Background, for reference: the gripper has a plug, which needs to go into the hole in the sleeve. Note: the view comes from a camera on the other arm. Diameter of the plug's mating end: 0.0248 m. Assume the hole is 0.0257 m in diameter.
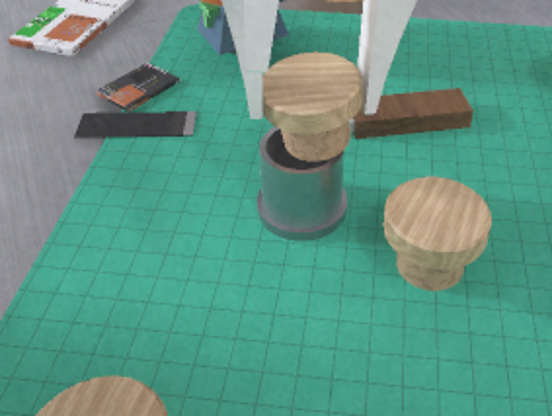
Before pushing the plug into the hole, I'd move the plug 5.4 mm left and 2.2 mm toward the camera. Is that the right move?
Not yet. Tilt the plug's rear end 6 degrees right and 2 degrees away from the camera, pivoting on its leading end. Then make that move, and push it straight in.
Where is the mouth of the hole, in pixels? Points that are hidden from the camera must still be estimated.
(301, 145)
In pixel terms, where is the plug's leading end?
(317, 138)
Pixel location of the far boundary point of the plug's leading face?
(316, 118)
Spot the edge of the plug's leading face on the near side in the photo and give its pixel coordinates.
(317, 161)
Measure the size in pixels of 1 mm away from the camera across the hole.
1.8
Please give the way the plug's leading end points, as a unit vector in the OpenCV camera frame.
[0.09, 0.78, 0.62]
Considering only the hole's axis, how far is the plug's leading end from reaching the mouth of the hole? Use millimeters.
1.5 mm
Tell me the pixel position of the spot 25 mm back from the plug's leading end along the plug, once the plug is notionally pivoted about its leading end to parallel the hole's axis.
(317, 80)
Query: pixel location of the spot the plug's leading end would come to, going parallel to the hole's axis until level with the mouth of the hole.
(317, 142)
